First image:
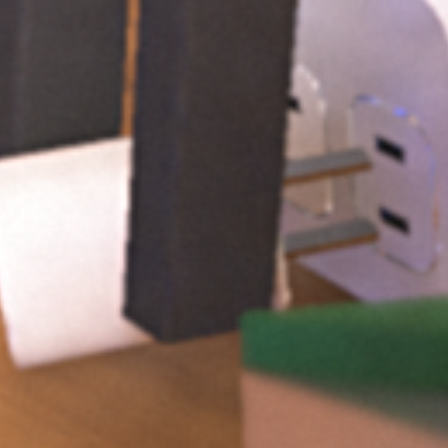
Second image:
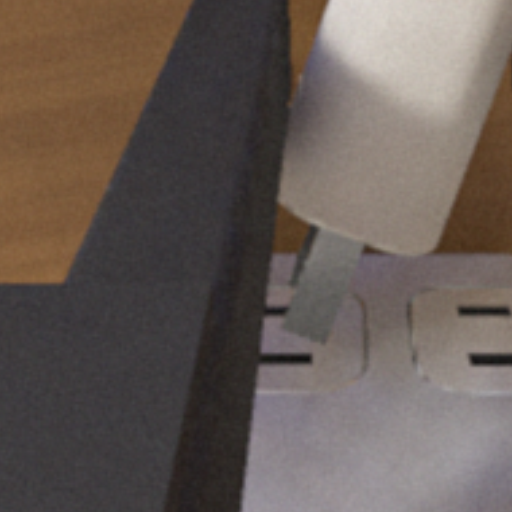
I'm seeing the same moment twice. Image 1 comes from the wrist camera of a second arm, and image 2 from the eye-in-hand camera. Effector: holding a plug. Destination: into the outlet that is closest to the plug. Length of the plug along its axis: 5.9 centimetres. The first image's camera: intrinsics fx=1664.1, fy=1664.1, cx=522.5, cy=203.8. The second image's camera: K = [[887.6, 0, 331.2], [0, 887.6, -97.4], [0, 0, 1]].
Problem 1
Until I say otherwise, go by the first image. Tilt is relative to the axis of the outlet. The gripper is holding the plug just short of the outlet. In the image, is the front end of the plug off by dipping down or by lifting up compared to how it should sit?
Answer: down
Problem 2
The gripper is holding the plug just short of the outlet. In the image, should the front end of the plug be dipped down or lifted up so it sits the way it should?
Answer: up
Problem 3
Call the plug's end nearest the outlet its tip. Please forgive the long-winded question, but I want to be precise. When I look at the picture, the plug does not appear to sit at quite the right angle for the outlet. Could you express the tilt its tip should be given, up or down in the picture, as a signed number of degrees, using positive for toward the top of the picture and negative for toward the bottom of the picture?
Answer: +9°
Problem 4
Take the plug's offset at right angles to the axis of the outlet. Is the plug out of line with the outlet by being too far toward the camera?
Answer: No
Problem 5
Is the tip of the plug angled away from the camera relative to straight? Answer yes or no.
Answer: no
